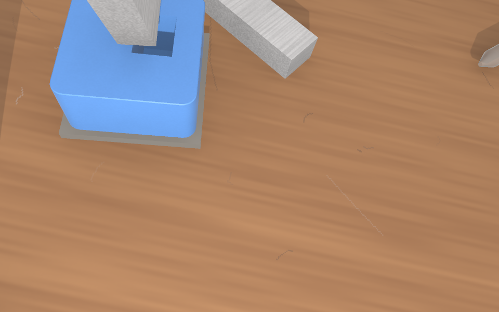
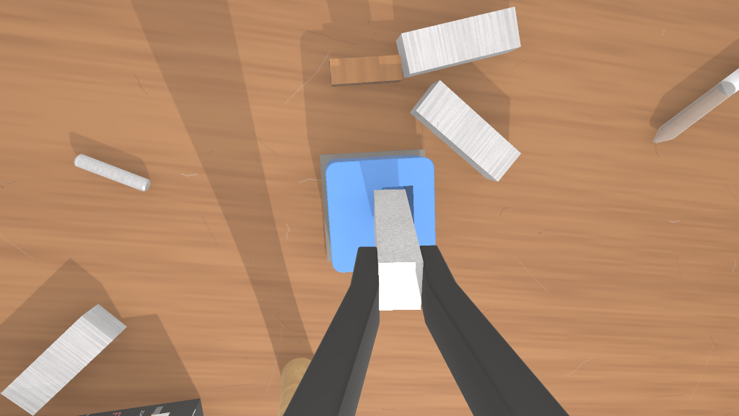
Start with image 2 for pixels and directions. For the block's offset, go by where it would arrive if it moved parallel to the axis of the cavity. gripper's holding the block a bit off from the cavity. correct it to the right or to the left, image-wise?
to the right

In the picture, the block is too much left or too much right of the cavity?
Too much left

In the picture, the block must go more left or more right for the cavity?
More right

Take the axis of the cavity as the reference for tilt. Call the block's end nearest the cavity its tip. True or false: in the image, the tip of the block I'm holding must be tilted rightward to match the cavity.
False

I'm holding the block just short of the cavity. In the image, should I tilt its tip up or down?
Down

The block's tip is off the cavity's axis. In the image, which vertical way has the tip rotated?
Up

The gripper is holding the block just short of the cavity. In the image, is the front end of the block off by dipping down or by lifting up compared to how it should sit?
up
